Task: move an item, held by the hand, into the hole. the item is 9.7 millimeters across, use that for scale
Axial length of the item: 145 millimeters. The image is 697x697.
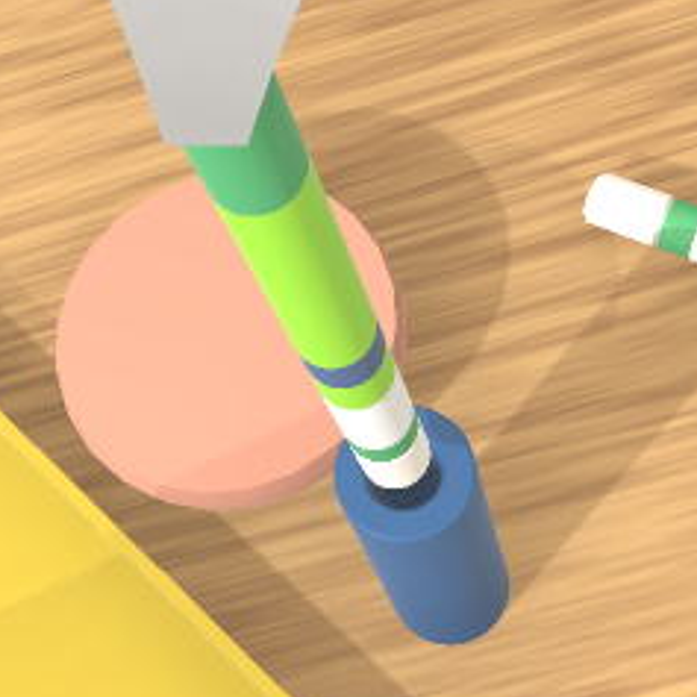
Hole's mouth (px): [403, 471]
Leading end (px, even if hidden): [396, 456]
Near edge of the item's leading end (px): [406, 481]
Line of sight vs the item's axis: 17°
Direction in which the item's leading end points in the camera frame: [0.22, 0.39, 0.90]
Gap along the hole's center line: 8.6 mm
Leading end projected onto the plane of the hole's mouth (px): [404, 476]
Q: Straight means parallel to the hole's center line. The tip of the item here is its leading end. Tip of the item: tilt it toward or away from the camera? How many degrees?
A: Toward, 4°
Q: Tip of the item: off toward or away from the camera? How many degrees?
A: Away, 4°
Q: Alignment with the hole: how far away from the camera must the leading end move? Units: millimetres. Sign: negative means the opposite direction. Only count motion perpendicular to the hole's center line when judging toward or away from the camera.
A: 0.7
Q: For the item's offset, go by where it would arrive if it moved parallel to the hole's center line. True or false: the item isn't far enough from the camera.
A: True
